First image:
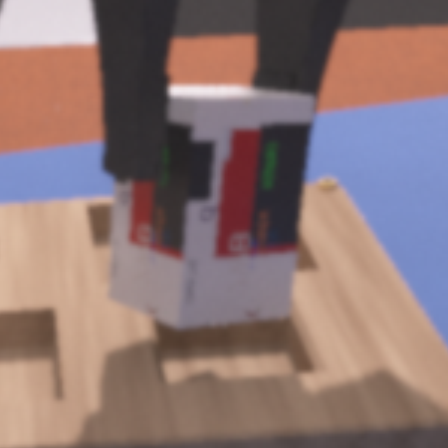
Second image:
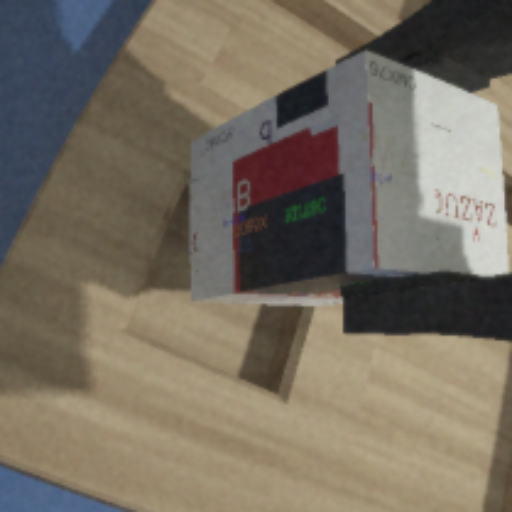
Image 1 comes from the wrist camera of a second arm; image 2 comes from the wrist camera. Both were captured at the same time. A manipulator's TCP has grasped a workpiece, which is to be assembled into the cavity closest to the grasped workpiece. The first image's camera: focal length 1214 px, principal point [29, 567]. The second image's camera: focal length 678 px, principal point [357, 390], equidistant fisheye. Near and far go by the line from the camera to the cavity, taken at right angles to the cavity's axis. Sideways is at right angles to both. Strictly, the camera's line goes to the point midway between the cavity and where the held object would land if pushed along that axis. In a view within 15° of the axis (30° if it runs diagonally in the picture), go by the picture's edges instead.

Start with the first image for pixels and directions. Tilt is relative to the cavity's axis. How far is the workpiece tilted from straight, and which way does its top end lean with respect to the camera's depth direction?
12.3 degrees, top end away from the camera
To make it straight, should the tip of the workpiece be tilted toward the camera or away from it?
The tip should be tilted 12.3° away from the camera.
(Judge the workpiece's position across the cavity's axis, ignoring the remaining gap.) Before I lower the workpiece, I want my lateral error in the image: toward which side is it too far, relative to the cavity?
The left.
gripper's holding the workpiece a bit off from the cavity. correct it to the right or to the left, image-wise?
to the right
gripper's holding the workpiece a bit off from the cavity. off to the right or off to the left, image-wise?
to the left
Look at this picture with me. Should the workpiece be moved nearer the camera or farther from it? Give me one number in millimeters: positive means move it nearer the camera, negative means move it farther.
-4 mm
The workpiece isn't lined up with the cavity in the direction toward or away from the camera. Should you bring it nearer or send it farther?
Farther
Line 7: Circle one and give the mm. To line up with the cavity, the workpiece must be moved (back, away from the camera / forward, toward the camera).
Back, away from the camera, 4 mm
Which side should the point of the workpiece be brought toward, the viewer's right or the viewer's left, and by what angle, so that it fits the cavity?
The viewer's right, 3.2°
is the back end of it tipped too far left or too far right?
right
